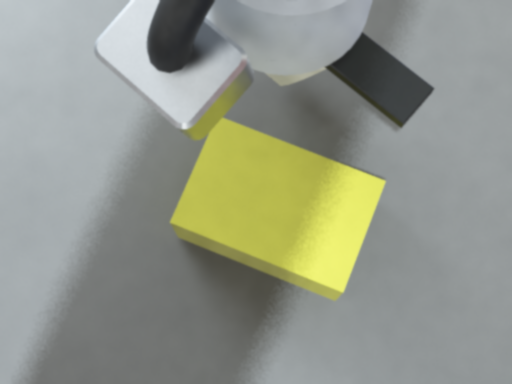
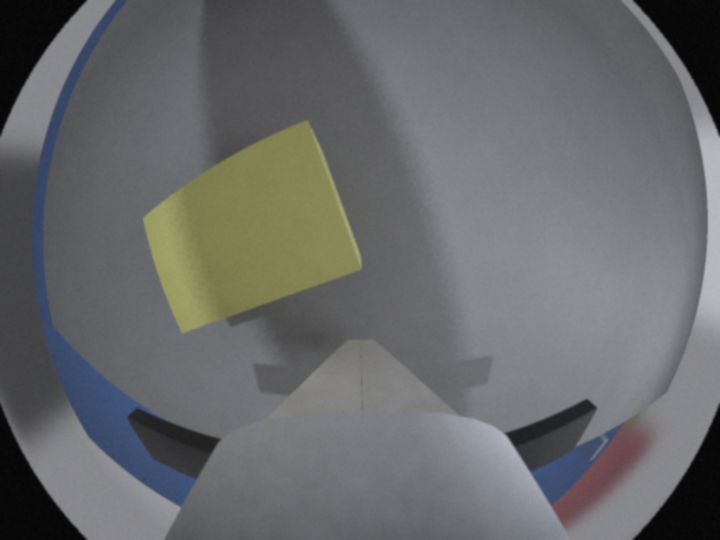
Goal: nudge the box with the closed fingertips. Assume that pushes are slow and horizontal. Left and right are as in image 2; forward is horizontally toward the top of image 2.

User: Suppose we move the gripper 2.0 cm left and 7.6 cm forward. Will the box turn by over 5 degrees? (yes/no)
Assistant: yes
